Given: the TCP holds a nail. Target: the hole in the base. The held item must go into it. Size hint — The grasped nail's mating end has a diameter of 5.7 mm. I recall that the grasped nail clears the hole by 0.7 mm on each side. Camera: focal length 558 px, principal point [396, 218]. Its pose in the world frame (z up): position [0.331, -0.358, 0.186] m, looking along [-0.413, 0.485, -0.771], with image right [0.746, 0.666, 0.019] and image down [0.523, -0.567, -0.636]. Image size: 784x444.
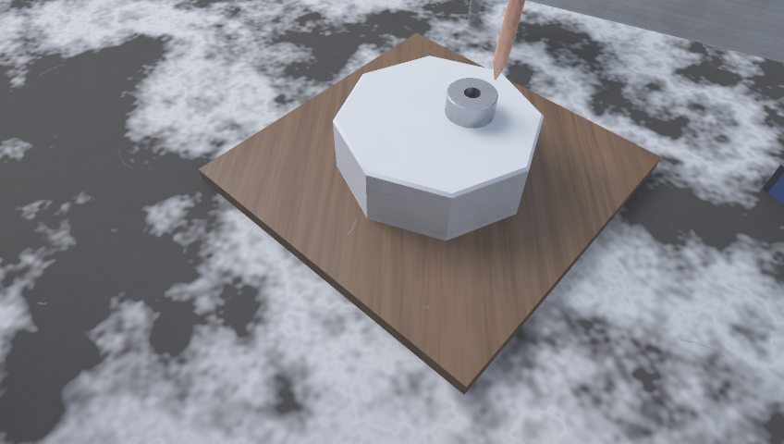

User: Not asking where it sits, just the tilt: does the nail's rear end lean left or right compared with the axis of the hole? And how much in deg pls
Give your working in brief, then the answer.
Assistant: Tip at [495, 79]
30 mm back along its center line: [513, 12]
If it were straight, that would be at [508, 10]
The difference has a component of 5.9 px right
At about 2.81 px/mm, that's 5.9 / 2.81 = 2.1 mm
Its rear end leans asin(2.1 / 30) = 4° that way, so its tip points left
=> Right, 4°
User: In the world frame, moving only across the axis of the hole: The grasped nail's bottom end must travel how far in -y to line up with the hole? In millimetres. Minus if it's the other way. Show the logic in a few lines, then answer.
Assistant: Move right ≈ -8.0 mm, along [0.86, 0.50, 0.00]
Move away from the camera ≈ -3.4 mm, along [-0.50, 0.86, 0.00]
y: -8.0 × 0.5 + -3.4 × 0.86 = -6.9 mm
=> +6.9
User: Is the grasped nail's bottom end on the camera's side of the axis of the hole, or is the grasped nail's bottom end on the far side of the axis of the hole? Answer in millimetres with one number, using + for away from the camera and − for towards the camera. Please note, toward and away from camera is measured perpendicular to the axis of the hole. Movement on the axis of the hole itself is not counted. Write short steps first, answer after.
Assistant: Tip at [495, 79], hole at [472, 92]
Gap along the axis ≈ 5.5 mm
Pushed straight in, it lands at [493, 90]
Its miss has a component of 5.2 px away from the camera
Scale that way ≈ 1.52 px/mm
Offset = 5.2 / 1.52 = 3.4 mm
=> +3.4
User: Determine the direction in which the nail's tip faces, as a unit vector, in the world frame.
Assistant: [-0.08, -0.01, -1.00]
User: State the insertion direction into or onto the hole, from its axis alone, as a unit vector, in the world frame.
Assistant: [0.00, 0.00, -1.00]
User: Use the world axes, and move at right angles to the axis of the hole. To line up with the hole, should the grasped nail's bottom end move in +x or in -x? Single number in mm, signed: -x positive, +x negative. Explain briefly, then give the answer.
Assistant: Move right ≈ -8.0 mm, along [0.86, 0.50, 0.00]
Move away from the camera ≈ -3.4 mm, along [-0.50, 0.86, 0.00]
x: -8.0 × 0.86 + -3.4 × -0.5 = -5.2 mm
=> +5.2
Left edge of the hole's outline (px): [464, 91]
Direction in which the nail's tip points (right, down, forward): [-0.08, 0.60, 0.80]
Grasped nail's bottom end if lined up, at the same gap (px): [474, 81]
